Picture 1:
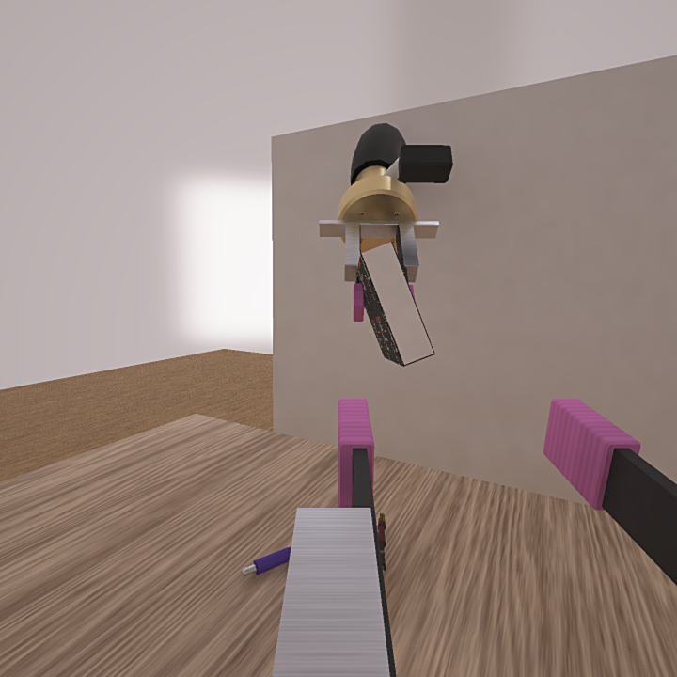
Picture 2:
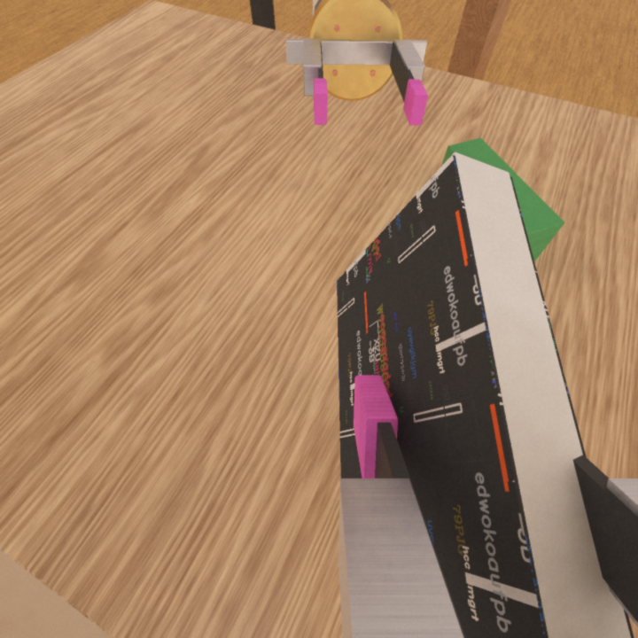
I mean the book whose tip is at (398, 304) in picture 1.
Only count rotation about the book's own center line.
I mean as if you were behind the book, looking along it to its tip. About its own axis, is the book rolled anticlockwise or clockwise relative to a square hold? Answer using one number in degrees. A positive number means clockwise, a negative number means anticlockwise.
22
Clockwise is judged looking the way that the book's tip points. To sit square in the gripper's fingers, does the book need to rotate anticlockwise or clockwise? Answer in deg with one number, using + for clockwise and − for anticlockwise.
-22
